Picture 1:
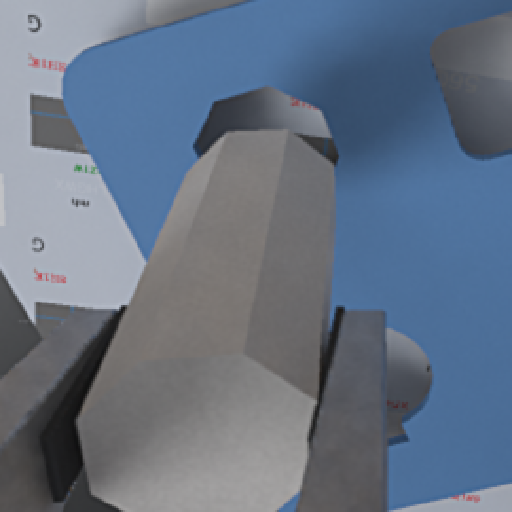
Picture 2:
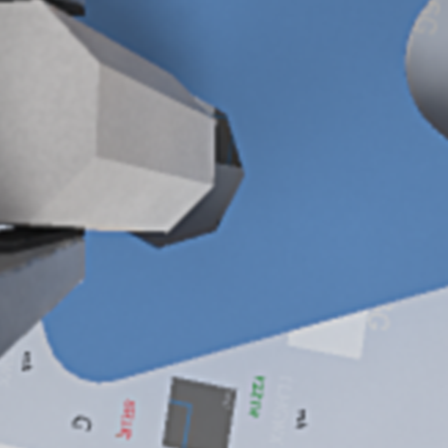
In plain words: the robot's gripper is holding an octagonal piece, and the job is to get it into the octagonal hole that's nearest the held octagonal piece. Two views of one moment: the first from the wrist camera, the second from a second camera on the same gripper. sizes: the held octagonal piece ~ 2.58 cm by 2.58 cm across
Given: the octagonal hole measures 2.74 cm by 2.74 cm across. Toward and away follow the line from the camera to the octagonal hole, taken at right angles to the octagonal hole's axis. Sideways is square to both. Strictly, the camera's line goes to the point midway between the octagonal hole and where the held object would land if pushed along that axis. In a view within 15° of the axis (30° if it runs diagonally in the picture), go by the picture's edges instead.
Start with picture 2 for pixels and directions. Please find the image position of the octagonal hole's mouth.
[164, 167]

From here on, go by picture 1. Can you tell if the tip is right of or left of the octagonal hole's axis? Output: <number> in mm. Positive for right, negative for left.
2.6

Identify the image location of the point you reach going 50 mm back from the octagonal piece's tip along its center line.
[210, 417]

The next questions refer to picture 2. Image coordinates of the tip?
[138, 152]

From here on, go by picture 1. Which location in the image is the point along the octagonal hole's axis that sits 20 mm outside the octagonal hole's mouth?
[241, 207]

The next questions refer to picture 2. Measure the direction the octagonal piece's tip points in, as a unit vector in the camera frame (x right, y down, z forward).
[0.18, 0.11, 0.98]

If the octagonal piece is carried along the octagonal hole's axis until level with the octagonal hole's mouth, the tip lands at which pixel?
[164, 151]

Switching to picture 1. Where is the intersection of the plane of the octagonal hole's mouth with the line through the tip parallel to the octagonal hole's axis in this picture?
[280, 153]

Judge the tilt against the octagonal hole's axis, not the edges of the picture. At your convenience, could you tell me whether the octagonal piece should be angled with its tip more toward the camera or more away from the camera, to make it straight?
Toward

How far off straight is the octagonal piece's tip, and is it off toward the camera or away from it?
3°, away from the camera

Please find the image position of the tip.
[263, 193]

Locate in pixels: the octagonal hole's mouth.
[266, 152]

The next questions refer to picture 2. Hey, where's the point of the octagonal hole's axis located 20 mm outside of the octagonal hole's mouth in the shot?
[128, 170]

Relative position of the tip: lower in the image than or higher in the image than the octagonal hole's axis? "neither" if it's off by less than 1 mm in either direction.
higher

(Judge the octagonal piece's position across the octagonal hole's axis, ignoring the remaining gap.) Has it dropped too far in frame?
No
